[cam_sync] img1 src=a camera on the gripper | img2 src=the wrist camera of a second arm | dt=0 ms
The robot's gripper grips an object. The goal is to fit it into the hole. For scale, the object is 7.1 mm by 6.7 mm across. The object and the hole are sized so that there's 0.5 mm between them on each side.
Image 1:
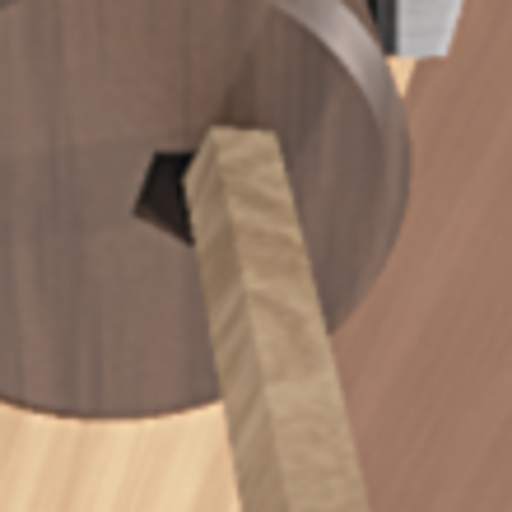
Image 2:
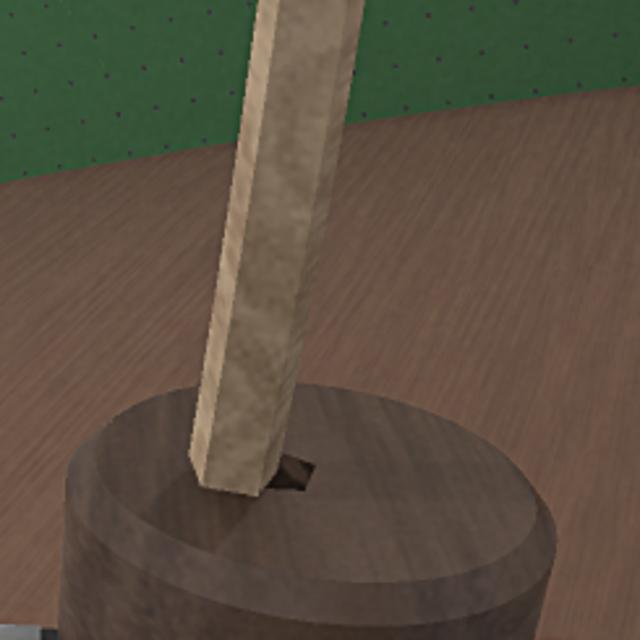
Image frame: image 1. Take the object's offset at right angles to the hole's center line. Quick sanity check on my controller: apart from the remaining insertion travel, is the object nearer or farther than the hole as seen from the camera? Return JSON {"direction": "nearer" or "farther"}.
{"direction": "nearer"}
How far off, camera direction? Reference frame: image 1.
1.4 mm too close to the camera.
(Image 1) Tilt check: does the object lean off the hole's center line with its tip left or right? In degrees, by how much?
right, 1°
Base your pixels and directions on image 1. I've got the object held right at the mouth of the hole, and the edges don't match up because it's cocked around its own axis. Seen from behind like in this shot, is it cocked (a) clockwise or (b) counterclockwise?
a
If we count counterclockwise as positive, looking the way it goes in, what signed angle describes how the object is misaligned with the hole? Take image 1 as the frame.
-8°
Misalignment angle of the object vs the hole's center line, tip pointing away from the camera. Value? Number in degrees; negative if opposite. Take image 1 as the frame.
7
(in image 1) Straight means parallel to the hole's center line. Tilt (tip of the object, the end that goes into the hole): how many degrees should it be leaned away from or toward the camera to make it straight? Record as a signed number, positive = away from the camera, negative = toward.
-7°
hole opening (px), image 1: x=190, y=194
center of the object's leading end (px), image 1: x=237, y=168
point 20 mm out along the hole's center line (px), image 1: x=229, y=364
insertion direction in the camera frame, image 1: [0.03, -0.60, 0.80]
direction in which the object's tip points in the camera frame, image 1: [0.09, -0.50, 0.86]
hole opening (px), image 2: x=267, y=469
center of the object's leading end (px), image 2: x=231, y=472
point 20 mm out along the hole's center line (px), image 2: x=295, y=228
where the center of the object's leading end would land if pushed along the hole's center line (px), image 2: x=231, y=478
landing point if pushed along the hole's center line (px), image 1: x=236, y=164
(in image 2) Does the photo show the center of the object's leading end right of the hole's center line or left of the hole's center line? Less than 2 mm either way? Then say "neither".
left
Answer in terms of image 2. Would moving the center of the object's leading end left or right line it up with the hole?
right
